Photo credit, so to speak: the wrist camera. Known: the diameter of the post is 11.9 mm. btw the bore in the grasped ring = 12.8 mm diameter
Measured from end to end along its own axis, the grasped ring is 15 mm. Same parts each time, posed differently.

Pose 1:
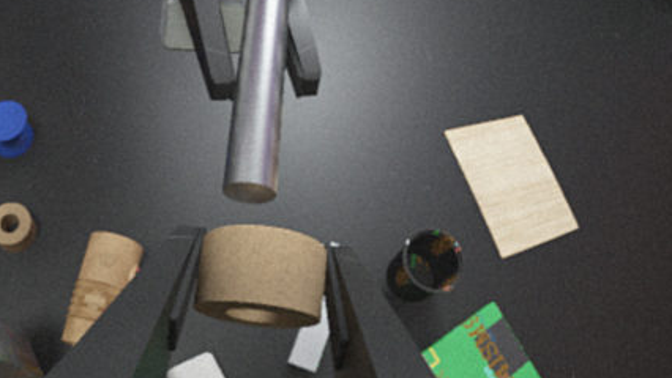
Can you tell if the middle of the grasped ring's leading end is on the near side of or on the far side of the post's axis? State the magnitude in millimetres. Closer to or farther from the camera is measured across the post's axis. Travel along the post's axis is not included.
far side, 4.1 mm

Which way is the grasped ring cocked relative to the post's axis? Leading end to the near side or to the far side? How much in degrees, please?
0 degrees

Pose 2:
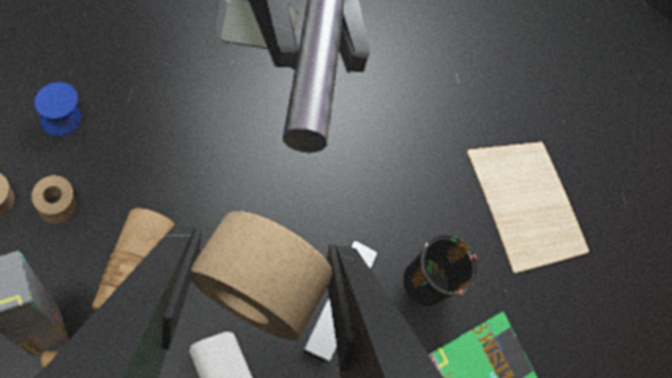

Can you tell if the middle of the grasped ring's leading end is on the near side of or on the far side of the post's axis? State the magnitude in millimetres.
near side, 7.7 mm

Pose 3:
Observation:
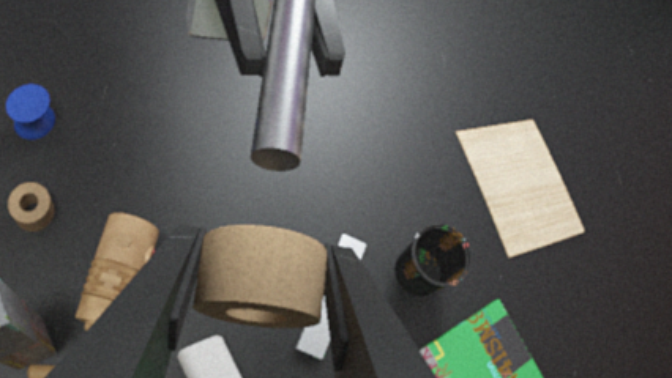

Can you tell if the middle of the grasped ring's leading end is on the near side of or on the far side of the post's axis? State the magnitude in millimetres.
0.0 mm

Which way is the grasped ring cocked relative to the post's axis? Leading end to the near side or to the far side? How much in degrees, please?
0 degrees

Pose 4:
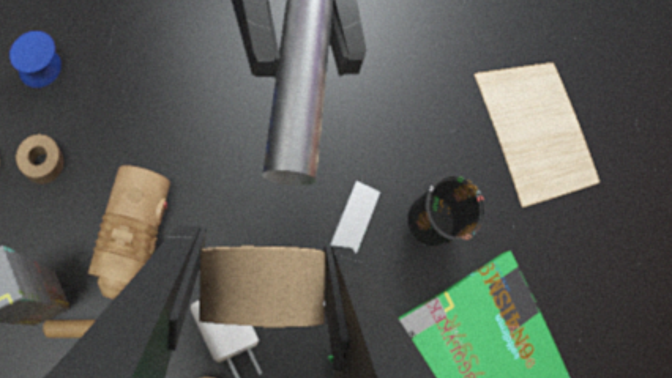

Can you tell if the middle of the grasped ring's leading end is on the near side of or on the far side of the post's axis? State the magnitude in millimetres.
far side, 2.3 mm

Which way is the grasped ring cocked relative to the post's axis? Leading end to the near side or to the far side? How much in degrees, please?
near side, 3 degrees

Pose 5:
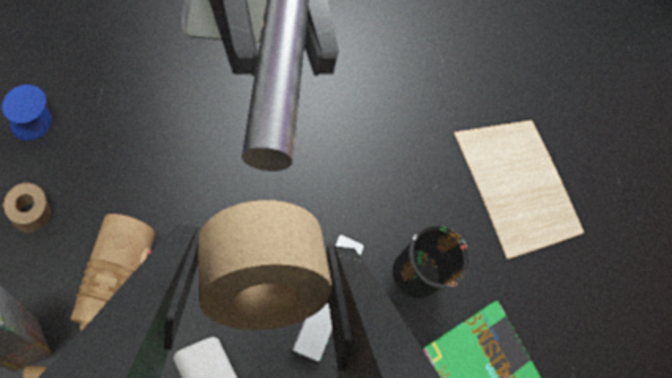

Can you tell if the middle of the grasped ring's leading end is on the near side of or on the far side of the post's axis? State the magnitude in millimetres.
far side, 1.4 mm

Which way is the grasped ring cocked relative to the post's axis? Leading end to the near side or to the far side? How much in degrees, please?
far side, 18 degrees

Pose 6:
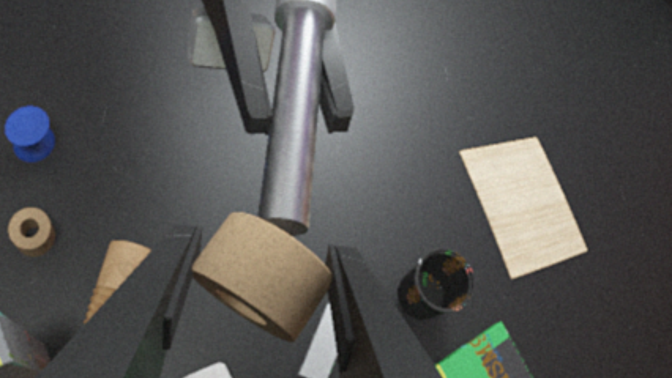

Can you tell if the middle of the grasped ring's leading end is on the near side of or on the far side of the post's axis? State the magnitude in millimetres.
near side, 3.6 mm

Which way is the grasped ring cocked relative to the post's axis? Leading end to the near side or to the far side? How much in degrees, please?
near side, 1 degree

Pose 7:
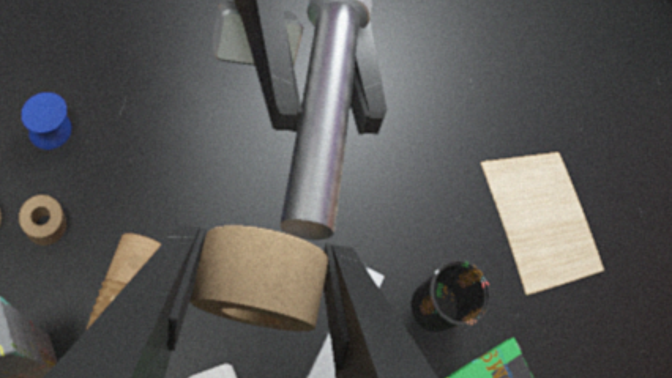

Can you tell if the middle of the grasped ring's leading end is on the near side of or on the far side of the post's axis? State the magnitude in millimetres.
far side, 2.3 mm

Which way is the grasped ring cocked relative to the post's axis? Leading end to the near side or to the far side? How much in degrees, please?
near side, 2 degrees

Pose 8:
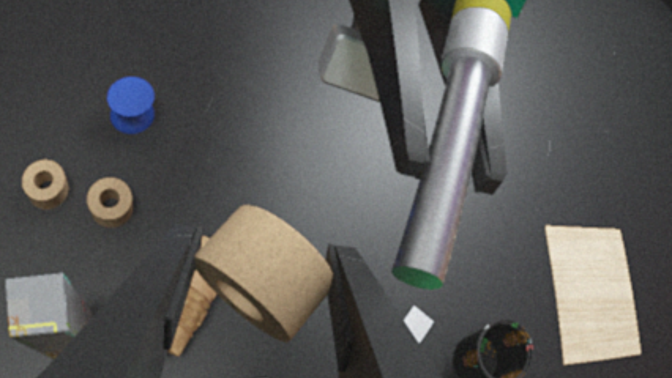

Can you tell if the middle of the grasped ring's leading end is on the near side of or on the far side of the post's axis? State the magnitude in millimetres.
near side, 1.7 mm

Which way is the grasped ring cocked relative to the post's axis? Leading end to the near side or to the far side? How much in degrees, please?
far side, 2 degrees
